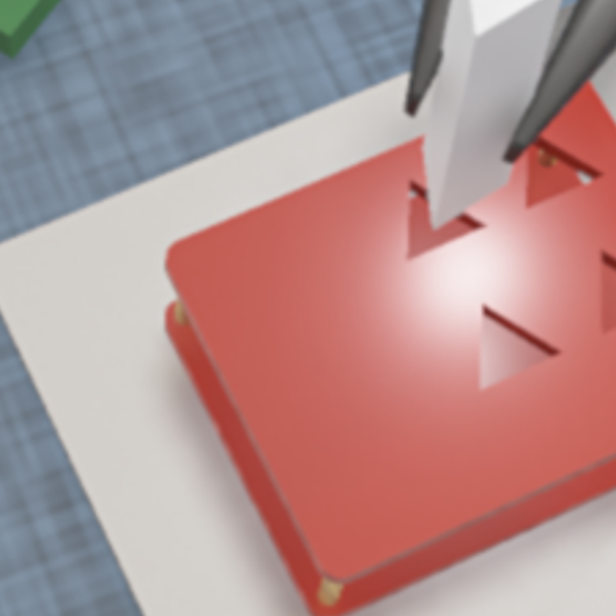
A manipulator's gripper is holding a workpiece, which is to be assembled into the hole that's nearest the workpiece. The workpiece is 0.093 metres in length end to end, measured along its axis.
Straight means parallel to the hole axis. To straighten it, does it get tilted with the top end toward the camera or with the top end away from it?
Top away
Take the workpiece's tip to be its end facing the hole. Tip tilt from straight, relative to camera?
2° away from the camera.
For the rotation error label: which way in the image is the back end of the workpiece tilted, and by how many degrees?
Left, 2°
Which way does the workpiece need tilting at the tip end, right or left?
Left
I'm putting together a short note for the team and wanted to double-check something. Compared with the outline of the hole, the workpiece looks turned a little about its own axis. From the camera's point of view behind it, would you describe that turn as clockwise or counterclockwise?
Counterclockwise
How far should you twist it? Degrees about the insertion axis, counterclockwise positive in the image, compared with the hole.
-8
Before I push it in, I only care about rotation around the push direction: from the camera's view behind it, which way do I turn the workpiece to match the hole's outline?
Clockwise
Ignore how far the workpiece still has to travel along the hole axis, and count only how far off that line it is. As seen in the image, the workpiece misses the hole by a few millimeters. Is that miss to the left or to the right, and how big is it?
To the right, 2.0 mm
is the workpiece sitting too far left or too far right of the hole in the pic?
too far right
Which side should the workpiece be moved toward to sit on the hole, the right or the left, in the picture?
left
